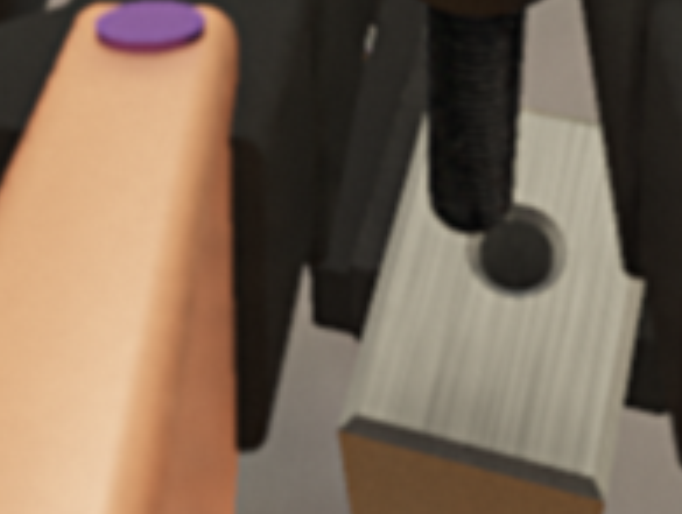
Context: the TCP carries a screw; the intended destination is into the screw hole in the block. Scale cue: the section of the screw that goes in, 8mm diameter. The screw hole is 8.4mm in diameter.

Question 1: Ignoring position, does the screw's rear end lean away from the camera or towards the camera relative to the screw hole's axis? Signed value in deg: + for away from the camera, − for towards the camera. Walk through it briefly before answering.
If it were straight, the screw would be seen about 27° from end-on
It's seen about 28° from end-on
Its rear end leans 28 - 27 = 1° away from the camera, so its tip points towards the camera
=> 1

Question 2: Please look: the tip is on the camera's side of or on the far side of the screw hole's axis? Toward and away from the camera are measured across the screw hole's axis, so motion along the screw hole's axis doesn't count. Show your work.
Tip at (470, 198), screw hole at (516, 249)
Gap along the axis ≈ 28.6 mm
Pushed straight in, it lands at (468, 323)
Its miss has a component of 76.8 px towards the camera
Scale that way ≈ 8.93 px/mm
Offset = 76.8 / 8.93 = 8.6 mm
=> Camera's side
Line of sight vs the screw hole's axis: 25°
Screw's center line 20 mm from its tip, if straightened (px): (472, 85)
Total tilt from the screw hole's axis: 1°
